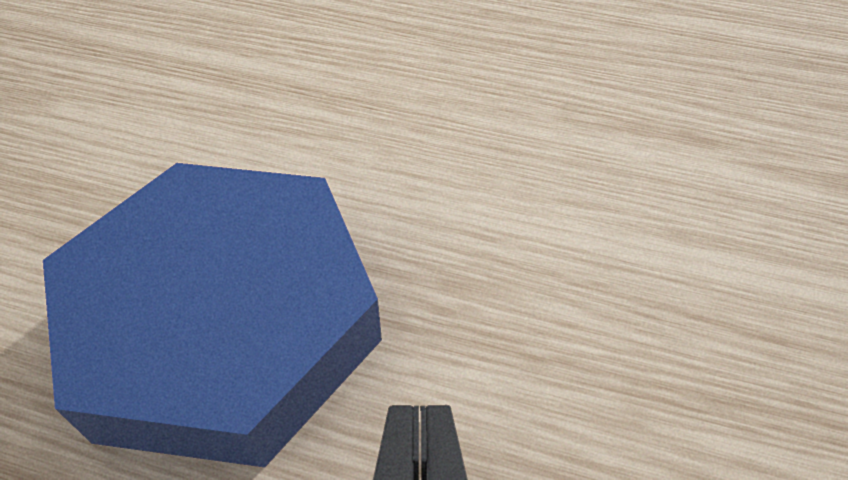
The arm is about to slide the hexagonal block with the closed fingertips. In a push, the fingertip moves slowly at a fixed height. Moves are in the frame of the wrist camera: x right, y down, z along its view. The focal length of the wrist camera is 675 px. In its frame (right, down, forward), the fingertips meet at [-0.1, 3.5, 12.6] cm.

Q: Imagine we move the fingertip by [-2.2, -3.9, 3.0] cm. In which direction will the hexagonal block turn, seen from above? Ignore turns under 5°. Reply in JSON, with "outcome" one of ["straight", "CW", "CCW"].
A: {"outcome": "CCW"}

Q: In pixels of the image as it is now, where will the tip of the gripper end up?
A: [327, 222]

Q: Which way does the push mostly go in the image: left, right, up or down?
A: up

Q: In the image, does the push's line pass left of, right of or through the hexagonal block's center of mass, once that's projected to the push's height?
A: Right of it
